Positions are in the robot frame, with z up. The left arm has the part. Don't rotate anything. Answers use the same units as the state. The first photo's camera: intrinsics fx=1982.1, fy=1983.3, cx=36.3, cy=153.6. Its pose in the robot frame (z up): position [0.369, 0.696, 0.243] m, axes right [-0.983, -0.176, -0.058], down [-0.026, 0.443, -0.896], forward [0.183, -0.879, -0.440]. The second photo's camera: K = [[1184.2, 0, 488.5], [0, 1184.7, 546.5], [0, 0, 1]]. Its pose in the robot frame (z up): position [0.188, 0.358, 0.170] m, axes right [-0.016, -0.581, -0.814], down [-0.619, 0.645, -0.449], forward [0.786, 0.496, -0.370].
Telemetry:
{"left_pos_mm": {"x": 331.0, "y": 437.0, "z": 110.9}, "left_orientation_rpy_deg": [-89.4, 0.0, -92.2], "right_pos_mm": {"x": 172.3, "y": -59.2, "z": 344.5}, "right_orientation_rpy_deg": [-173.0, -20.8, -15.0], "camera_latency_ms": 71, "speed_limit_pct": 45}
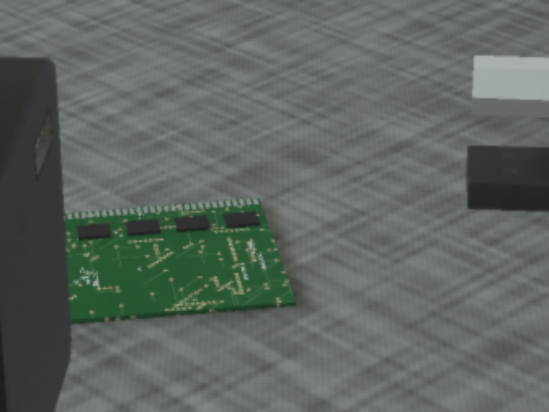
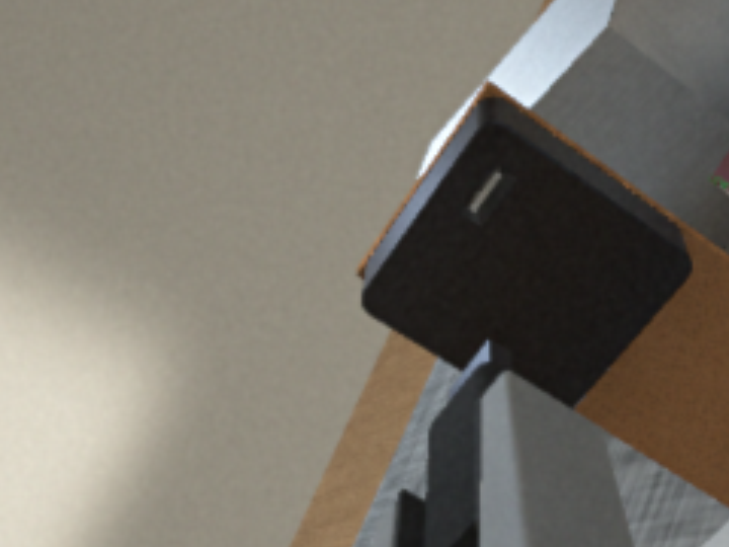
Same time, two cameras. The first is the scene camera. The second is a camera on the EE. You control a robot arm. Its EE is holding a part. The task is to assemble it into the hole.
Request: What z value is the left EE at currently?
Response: 110.9
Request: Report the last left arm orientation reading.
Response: [-89.4, 0.0, -92.2]
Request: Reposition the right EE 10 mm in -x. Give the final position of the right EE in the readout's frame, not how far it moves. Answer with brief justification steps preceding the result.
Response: Now at {"x": 172.3, "y": -59.2, "z": 344.5}
Move by {"x": -10.0, "y": 0.0, "z": 0.0}
x: 172.3 - 10.0 = 162.3
y: -59.2 + 0.0 = -59.2
z: 344.5 + 0.0 = 344.5
Final answer: {"x": 162.3, "y": -59.2, "z": 344.5}
